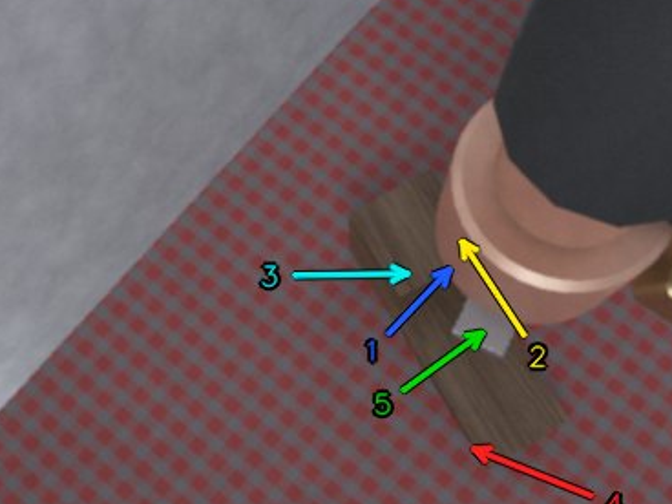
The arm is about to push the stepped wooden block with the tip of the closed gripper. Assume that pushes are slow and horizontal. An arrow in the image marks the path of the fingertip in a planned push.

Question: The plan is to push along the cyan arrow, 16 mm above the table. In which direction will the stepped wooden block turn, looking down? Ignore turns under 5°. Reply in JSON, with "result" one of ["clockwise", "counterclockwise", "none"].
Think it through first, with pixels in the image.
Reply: The push goes from [294, 275] to [407, 273].
In the image, it goes mostly right.
The center of mass is at [433, 287].
The push's line passes above the center of mass.
Pushing right, above the center of mass, turns it clockwise.
Answer: {"result": "clockwise"}
